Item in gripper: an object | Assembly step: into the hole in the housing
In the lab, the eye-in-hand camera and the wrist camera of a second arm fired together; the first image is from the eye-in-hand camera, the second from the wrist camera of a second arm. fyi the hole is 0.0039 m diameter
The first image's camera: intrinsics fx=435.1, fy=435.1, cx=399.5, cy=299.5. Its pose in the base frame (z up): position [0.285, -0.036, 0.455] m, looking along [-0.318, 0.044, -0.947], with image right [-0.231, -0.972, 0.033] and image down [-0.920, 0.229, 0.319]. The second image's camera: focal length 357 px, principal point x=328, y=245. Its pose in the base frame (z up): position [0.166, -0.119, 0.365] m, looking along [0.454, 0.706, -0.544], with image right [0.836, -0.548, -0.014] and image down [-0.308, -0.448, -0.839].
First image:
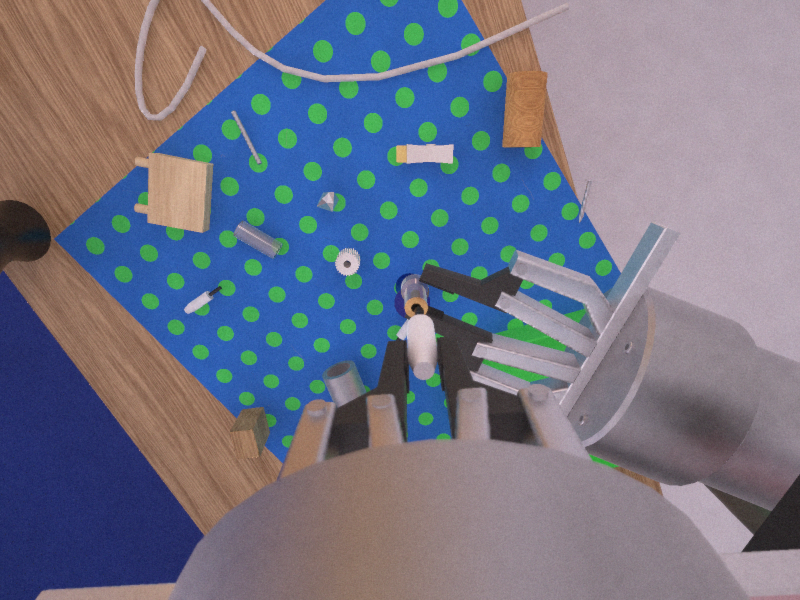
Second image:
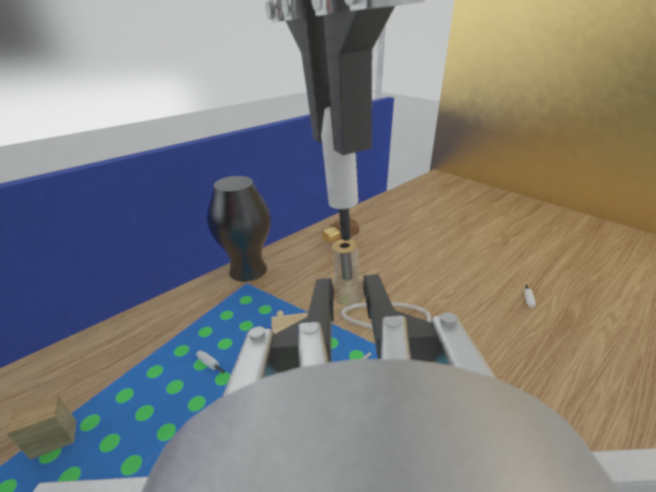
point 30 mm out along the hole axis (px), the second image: x=337, y=162
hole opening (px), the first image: x=416, y=307
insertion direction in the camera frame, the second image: [0.10, 0.84, 0.53]
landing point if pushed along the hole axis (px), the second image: x=347, y=246
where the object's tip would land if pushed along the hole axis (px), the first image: x=418, y=306
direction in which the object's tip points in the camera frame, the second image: [0.10, 0.84, 0.53]
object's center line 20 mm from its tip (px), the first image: x=421, y=334
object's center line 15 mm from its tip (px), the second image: x=343, y=199
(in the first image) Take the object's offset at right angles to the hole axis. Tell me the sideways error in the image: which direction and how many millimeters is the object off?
Right, 1.0 mm
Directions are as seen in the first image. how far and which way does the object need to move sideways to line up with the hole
1.0 mm left
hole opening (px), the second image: x=344, y=245
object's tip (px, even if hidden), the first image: x=419, y=310
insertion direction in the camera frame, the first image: [0.01, -0.39, 0.92]
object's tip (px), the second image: x=346, y=239
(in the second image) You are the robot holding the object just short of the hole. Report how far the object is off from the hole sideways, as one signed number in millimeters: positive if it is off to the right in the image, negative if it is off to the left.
+0.8 mm
